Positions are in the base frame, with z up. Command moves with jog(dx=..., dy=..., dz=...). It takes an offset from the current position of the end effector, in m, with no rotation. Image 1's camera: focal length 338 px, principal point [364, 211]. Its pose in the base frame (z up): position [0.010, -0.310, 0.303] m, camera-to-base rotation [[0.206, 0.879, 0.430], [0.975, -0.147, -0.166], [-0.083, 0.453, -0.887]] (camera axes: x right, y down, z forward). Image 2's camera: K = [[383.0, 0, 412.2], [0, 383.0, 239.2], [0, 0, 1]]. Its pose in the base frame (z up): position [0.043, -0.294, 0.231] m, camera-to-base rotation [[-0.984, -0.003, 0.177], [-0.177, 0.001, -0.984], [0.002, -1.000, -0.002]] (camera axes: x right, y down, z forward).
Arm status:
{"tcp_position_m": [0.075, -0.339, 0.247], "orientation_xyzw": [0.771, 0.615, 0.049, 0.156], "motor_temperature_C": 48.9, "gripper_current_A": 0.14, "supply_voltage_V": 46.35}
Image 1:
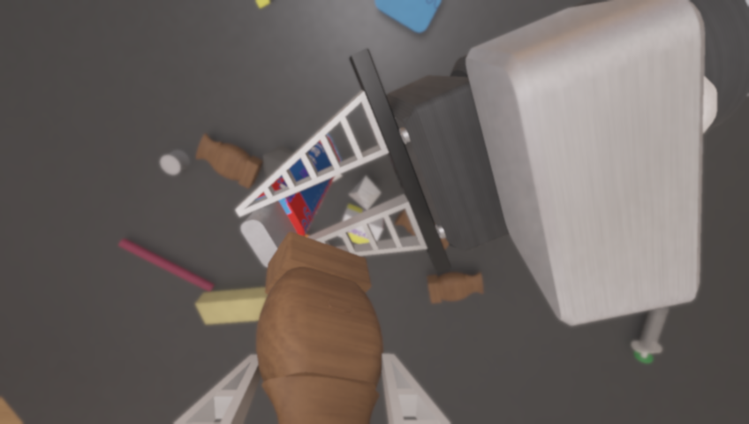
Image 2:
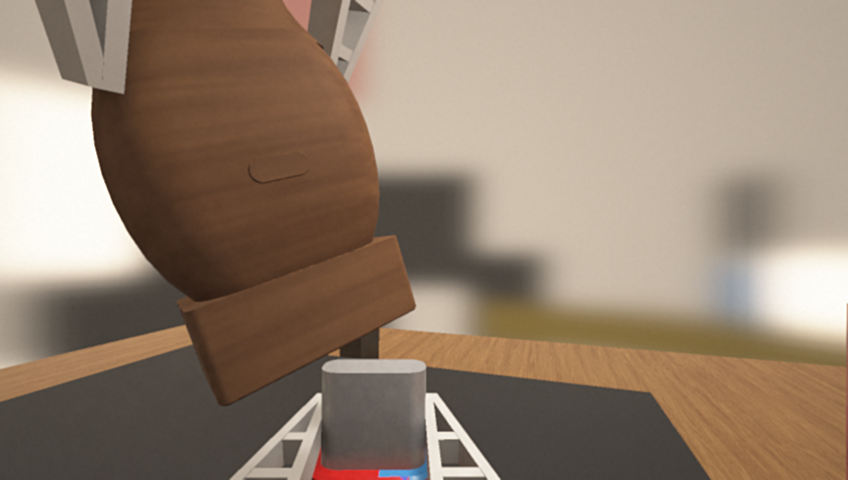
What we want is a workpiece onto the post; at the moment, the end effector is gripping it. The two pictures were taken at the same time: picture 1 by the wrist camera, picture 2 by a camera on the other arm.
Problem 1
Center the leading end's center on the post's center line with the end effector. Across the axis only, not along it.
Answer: jog(dx=-0.003, dy=-0.022, dz=-0.001)
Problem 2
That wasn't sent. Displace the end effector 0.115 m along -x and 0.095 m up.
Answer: jog(dx=-0.115, dy=0.000, dz=0.095)
